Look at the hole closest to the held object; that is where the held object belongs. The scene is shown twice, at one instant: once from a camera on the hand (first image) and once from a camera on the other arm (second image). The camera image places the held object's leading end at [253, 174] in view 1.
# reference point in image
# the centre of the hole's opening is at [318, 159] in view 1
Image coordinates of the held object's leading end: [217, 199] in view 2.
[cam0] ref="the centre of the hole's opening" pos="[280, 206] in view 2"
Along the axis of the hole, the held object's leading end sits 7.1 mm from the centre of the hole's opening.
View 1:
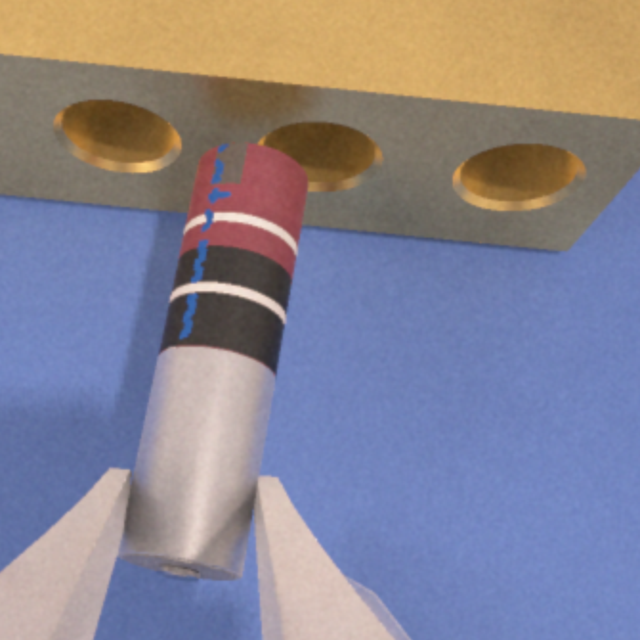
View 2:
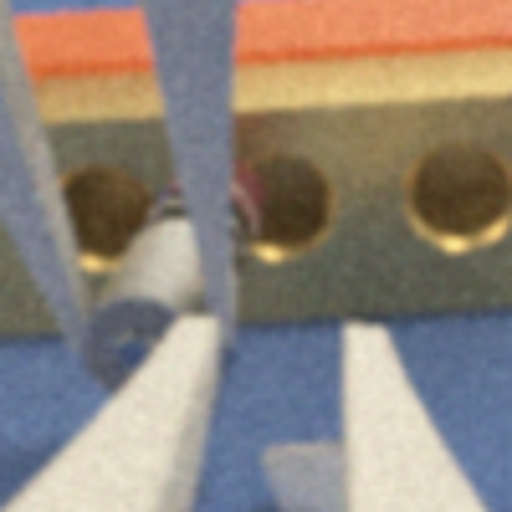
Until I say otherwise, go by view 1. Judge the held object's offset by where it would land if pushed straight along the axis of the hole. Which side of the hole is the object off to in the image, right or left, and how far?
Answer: Left, 10.5 mm
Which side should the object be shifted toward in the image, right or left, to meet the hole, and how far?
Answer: Right, 10.5 mm
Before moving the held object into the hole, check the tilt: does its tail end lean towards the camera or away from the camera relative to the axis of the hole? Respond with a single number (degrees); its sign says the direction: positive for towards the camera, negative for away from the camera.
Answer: 2
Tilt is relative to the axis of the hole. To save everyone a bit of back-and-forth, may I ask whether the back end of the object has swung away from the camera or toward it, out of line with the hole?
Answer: Toward
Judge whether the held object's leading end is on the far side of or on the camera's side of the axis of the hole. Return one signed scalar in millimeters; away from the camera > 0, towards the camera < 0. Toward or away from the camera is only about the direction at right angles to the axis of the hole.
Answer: -5.4
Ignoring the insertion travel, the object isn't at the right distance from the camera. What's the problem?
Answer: It's too close to the camera.
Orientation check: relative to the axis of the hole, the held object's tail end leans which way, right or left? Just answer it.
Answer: Left
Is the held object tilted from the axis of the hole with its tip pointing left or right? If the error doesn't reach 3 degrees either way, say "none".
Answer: Right
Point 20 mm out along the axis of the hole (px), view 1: [309, 266]
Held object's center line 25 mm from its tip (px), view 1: [227, 314]
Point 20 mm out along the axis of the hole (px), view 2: [273, 248]
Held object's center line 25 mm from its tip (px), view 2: [191, 250]
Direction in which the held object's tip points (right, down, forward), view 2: [0.10, -0.38, 0.92]
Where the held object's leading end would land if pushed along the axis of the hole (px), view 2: [221, 185]
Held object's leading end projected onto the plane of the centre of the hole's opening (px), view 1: [257, 136]
